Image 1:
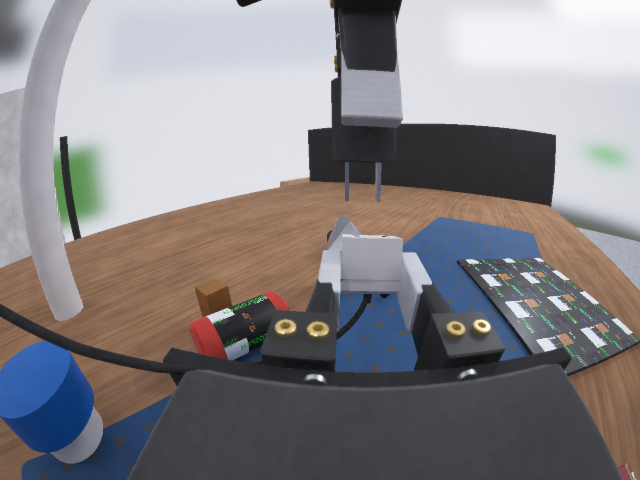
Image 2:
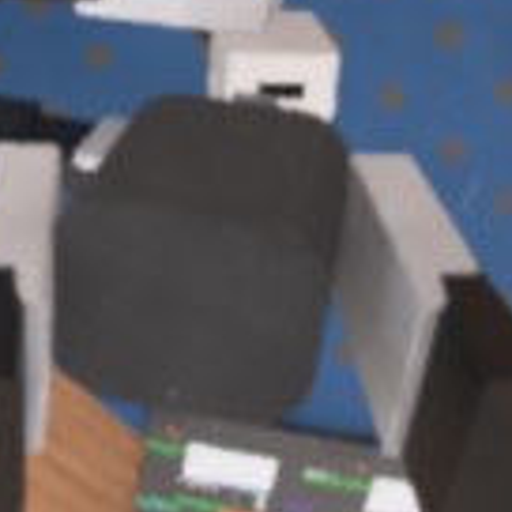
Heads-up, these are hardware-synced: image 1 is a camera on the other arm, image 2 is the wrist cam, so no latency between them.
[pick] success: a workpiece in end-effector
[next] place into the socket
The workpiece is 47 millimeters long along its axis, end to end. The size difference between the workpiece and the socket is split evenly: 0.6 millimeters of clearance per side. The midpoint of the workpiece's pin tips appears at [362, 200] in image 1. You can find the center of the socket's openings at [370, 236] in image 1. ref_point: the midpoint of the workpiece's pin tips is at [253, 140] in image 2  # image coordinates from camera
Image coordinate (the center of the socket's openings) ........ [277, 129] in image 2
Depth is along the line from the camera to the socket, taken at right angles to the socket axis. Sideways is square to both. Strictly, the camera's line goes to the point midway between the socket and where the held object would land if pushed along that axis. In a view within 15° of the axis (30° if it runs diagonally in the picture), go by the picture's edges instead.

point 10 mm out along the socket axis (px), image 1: [371, 213]
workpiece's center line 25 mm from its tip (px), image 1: [362, 139]
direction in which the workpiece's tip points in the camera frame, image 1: [0.02, 0.94, 0.34]
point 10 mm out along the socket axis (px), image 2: [287, 156]
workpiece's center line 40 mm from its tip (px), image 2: [195, 282]
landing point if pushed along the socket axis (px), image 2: [239, 100]
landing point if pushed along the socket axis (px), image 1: [361, 236]
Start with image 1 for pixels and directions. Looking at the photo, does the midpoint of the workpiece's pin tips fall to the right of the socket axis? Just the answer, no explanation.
no
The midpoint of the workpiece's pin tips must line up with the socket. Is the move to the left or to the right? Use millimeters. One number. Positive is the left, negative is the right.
-4.0
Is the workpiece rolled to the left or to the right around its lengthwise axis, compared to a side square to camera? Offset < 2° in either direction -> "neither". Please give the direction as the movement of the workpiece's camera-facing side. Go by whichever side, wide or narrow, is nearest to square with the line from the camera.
right
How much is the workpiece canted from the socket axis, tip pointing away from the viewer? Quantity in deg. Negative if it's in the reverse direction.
16
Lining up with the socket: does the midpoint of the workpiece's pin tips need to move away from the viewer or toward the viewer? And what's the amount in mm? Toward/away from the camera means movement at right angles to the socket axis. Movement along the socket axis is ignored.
away, 6.7 mm
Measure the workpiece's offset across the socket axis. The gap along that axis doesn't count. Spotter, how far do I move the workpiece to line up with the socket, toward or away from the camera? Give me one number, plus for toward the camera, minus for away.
-6.7 mm
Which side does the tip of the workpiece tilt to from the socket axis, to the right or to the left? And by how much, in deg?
0°
